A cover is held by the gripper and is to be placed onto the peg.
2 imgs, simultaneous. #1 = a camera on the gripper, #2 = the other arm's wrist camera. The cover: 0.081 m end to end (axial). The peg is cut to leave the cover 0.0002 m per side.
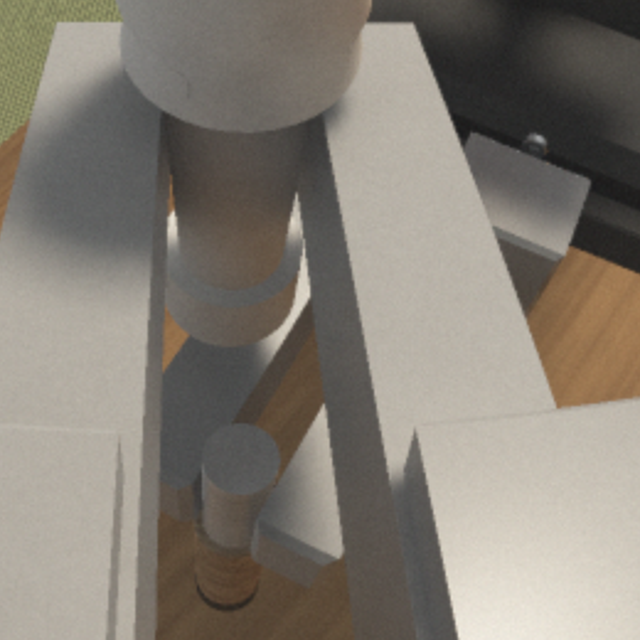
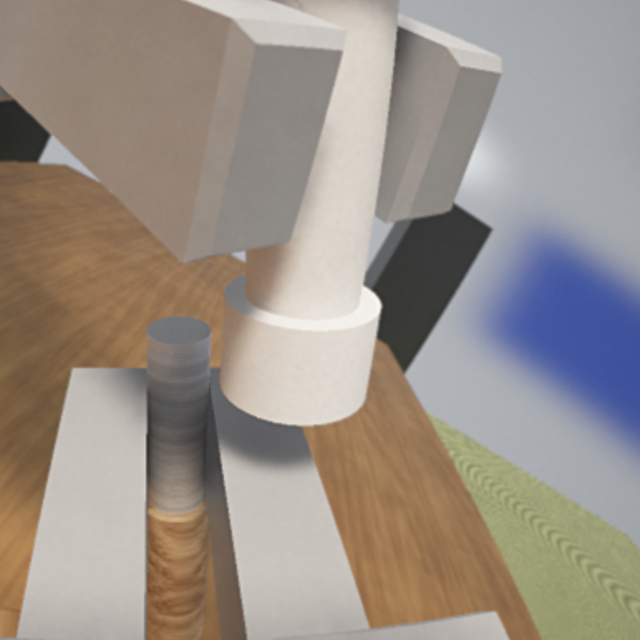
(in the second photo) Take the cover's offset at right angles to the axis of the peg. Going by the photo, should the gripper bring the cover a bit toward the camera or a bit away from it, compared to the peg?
A bit away from the camera, 18.2 mm.

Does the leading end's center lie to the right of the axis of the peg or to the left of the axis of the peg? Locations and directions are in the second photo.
right

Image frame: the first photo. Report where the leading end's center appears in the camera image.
(229, 288)

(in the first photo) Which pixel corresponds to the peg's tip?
(241, 458)

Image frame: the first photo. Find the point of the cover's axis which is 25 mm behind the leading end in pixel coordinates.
(234, 186)

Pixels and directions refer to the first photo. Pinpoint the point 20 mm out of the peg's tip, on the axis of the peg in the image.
(247, 403)

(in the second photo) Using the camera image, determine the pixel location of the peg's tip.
(178, 329)

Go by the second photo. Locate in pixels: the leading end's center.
(292, 385)

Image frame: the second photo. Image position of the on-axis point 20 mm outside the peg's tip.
(180, 200)

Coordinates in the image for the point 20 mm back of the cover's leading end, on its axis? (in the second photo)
(308, 228)

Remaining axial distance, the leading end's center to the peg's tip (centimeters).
0.19 cm

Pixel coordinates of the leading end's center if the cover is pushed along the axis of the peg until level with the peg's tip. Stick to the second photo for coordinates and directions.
(291, 399)

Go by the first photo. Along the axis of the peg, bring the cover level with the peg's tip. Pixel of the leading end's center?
(229, 295)

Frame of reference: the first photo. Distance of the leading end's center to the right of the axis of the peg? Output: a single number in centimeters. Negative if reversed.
-0.31

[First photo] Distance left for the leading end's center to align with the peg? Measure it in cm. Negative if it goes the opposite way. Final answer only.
-0.31

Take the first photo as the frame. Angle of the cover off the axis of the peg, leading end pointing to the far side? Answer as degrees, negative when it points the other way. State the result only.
0
